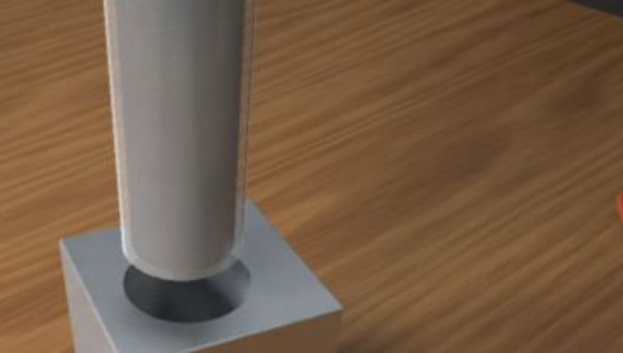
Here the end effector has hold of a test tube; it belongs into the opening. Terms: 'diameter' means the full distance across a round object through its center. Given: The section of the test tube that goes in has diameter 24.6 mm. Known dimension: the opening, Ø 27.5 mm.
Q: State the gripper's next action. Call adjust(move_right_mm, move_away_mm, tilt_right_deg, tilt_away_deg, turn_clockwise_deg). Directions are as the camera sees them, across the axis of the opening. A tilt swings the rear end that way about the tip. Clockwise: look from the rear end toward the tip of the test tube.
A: adjust(0.9, 0.1, 0, 0, 0)
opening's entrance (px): (187, 280)
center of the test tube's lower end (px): (182, 247)
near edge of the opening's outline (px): (187, 323)
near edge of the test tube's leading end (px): (183, 280)
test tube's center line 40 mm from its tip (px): (180, 52)
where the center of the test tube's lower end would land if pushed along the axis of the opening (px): (183, 281)
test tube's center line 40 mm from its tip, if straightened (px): (181, 52)
